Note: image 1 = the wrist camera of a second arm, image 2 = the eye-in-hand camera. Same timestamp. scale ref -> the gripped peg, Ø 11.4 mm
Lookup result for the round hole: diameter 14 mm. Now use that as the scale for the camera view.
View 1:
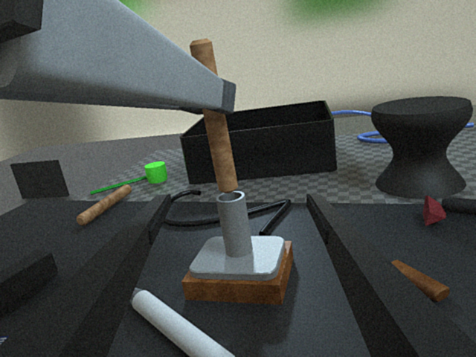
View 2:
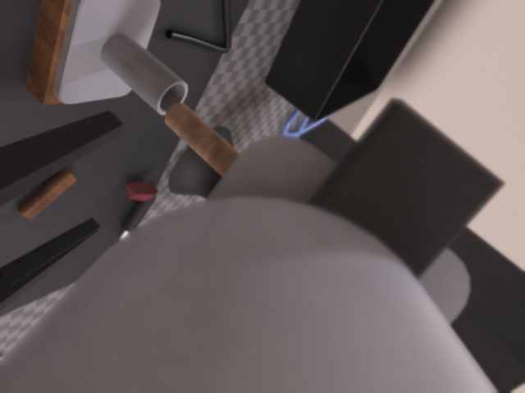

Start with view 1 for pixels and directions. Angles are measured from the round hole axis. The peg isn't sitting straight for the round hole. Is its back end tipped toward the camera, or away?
Toward

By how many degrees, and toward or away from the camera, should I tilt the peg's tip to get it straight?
3 degrees, toward the camera.

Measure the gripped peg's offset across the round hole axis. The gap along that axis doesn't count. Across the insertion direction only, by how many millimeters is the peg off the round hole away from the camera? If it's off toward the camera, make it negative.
-5.4 mm

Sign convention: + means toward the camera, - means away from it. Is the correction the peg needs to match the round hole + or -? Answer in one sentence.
The correction is -.

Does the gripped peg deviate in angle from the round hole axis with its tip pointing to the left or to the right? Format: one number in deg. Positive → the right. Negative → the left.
+1
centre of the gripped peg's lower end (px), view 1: [228, 190]
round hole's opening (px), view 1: [230, 196]
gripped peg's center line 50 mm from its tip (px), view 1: [212, 105]
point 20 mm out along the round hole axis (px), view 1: [224, 164]
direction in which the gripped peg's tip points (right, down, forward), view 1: [0.16, 0.92, 0.37]
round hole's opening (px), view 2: [172, 98]
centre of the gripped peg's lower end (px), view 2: [172, 111]
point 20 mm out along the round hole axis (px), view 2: [205, 126]
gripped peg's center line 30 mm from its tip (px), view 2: [221, 156]
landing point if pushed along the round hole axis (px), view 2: [163, 103]
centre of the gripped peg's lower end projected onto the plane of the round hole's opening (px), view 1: [230, 199]

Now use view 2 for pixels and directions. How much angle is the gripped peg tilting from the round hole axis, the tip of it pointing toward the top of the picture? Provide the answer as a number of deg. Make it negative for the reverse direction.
+1

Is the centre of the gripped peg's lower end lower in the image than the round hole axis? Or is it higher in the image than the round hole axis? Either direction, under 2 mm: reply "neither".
lower
